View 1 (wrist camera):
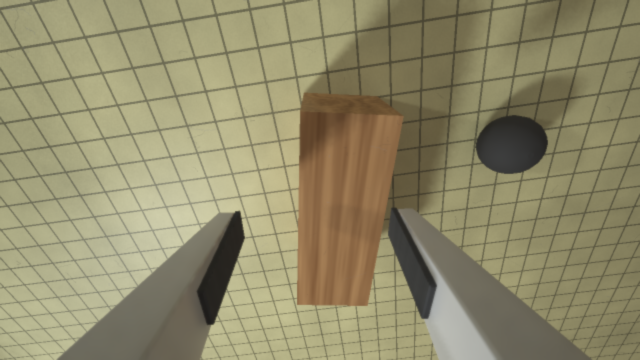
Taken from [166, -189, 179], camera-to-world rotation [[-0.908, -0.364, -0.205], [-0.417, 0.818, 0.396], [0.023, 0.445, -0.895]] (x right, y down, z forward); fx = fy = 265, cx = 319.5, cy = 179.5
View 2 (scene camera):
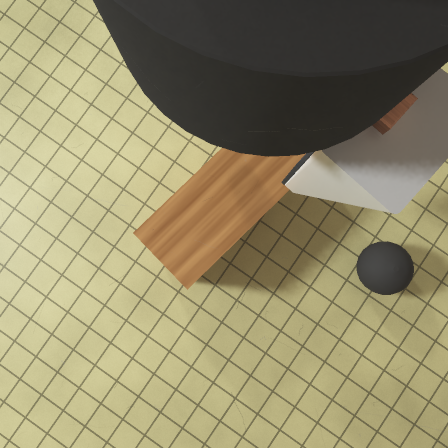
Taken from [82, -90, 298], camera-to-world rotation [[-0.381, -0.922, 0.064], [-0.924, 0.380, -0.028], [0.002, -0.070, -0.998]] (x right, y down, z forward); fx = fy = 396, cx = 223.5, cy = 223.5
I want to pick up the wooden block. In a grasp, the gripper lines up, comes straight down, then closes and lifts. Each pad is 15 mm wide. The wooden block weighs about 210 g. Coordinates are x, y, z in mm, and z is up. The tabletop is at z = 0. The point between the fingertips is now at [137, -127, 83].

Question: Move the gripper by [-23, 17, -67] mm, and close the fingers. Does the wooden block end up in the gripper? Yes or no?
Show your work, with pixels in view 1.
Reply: Open fingertips: [290, 196] and [380, 194]
Their height above the table: 16 mm
Way in: clear.
The fingers overlap it by 41 mm from their tips.
Width at the pads: 48 mm
Once gripped, the pads press on it head-on.
Weight: about 210 g
Center of mass: [336, 201], 3 mm horizontally from the middle of where it's gripped
The pads can hold that.
Answer: Yes

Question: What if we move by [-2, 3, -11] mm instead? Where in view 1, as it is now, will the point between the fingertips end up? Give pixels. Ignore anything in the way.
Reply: [318, 216]

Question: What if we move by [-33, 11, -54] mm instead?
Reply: [353, 203]

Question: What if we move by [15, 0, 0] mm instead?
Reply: [284, 211]

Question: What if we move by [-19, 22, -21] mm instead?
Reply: [331, 241]

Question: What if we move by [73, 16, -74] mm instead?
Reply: [204, 137]

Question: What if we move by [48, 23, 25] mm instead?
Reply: [166, 269]

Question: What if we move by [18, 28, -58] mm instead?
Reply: [273, 193]
